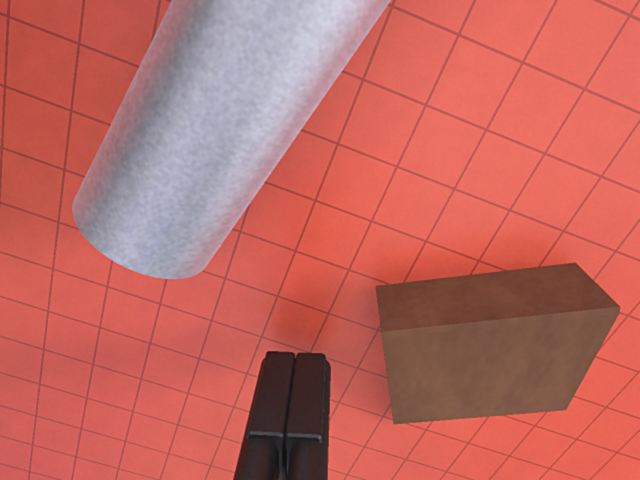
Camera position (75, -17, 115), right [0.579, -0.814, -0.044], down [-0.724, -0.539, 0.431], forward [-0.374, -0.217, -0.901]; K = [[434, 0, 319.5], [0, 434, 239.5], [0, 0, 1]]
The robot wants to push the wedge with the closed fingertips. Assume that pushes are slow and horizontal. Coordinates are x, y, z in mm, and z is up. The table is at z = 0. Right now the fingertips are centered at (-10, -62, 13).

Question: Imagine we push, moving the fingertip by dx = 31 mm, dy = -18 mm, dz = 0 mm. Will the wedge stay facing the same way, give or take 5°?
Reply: No
